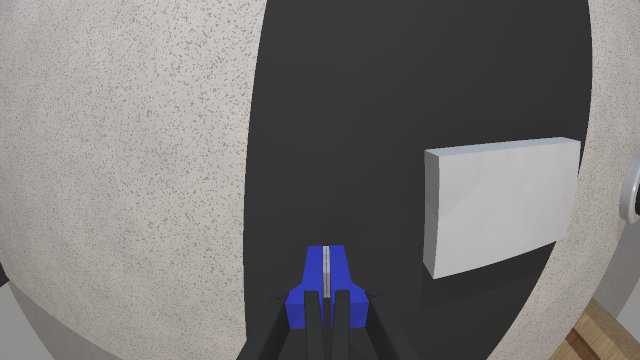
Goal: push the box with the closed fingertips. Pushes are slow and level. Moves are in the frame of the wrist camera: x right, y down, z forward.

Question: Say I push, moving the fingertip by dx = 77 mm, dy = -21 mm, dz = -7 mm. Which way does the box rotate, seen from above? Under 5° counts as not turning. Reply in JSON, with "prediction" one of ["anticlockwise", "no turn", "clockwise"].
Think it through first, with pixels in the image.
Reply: The push goes from (326, 259) to (448, 224).
In the image, it goes mostly right.
The center of mass is at (512, 201).
The push's line passes through the center of mass.
Pushing right, through the center of mass, slides it with almost no turn.
Answer: {"prediction": "no turn"}

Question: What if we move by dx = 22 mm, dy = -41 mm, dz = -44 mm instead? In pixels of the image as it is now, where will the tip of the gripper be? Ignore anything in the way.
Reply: (380, 197)
